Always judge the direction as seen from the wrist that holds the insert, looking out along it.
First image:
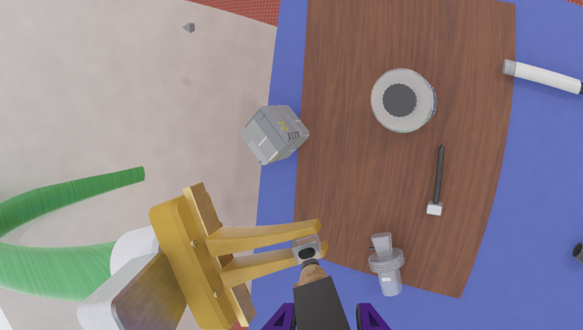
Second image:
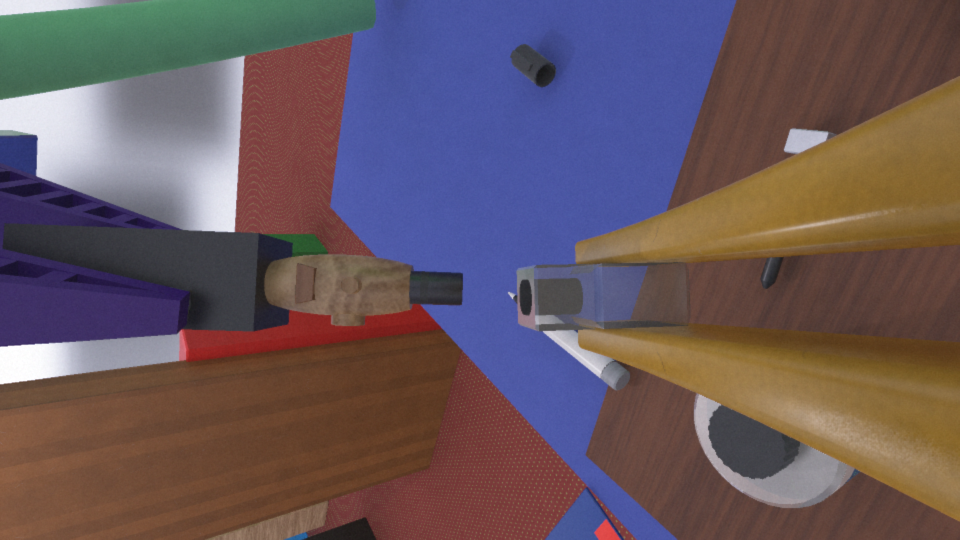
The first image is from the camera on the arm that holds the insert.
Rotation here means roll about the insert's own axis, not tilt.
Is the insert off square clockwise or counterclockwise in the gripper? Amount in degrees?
Counterclockwise, 17 deg
